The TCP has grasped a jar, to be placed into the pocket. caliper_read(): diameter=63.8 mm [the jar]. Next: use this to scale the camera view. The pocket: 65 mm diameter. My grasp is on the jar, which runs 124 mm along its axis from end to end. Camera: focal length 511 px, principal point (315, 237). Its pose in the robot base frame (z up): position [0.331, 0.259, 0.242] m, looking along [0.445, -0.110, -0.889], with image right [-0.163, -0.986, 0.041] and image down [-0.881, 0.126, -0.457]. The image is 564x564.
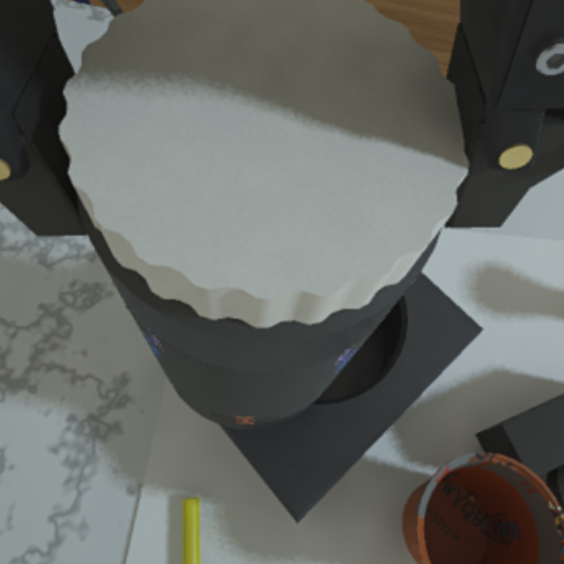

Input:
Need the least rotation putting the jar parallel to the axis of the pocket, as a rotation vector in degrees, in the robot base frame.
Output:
[-5, 1, 0]
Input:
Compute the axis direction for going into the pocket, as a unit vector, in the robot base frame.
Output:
[0.00, 0.00, -1.00]
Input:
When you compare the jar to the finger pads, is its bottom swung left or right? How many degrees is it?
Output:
left, 9°
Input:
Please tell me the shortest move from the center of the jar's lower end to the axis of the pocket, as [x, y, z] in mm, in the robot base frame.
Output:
[7.5, -25.6, 0.0]
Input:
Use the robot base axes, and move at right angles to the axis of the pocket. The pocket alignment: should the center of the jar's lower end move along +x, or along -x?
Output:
+x
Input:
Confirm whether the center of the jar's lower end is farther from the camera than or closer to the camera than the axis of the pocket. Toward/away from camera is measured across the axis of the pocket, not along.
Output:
closer
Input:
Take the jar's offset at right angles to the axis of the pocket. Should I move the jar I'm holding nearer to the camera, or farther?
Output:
I should move it farther.
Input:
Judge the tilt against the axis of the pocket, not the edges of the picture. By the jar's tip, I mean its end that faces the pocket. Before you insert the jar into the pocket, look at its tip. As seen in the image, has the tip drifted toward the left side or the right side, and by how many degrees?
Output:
The left side, 5 degrees
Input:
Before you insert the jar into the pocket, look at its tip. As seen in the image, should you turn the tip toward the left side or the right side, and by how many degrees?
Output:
The right side, 5 degrees
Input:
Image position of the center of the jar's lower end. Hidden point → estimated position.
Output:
(252, 337)
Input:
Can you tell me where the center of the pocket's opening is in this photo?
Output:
(318, 311)
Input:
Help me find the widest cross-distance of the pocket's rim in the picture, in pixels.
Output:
170 px
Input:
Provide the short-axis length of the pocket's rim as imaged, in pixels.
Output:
161 px
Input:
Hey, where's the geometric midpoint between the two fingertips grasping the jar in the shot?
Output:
(270, 191)
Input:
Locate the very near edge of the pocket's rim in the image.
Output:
(323, 398)
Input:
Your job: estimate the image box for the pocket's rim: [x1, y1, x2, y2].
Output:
[232, 236, 402, 398]
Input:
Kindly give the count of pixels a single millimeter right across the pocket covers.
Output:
2.6
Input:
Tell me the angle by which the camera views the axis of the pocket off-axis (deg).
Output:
19°
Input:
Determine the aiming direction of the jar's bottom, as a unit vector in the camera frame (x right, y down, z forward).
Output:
[-0.14, 0.45, 0.88]
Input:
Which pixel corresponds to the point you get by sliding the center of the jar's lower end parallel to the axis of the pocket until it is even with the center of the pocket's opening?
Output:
(253, 340)
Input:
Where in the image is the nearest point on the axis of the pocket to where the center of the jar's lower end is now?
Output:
(318, 308)
